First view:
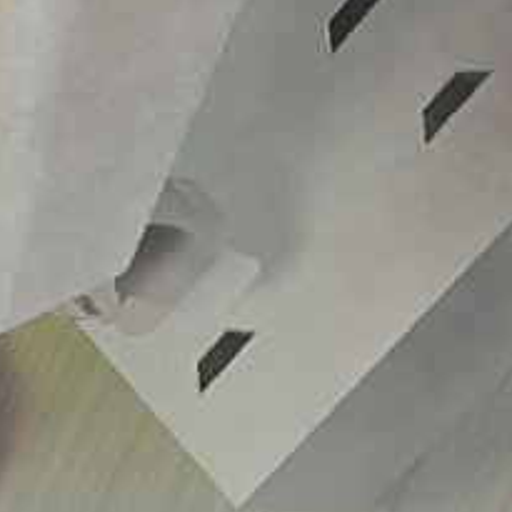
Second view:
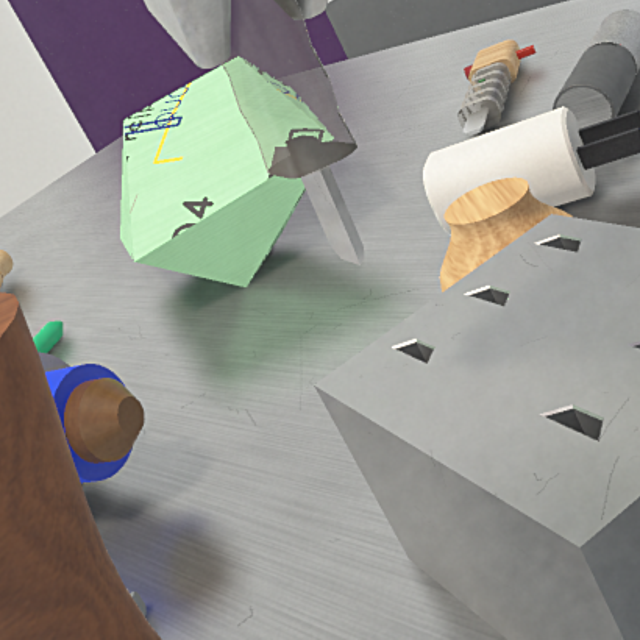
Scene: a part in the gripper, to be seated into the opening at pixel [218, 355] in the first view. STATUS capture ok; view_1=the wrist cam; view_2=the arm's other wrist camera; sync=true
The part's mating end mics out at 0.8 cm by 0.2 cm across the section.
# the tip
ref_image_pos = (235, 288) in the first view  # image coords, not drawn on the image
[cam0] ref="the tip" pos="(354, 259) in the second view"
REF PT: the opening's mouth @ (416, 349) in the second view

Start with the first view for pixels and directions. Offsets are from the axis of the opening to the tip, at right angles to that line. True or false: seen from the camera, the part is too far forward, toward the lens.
True

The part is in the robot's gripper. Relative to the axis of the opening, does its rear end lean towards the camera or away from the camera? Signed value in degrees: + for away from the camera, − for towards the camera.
3.2

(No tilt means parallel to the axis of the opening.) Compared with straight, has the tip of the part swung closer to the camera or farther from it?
closer

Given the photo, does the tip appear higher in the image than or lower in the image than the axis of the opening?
higher

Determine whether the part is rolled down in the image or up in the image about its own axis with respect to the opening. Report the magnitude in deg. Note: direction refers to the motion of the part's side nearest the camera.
down, 1.3°
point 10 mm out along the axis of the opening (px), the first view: (178, 345)
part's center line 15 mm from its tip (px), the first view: (158, 258)
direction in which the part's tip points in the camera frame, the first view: [0.59, 0.04, 0.80]
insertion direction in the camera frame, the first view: [0.56, -0.01, 0.83]
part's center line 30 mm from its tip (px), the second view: (268, 60)
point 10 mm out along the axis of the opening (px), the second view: (390, 297)
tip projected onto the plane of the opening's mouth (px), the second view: (424, 396)
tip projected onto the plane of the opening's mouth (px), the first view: (329, 318)
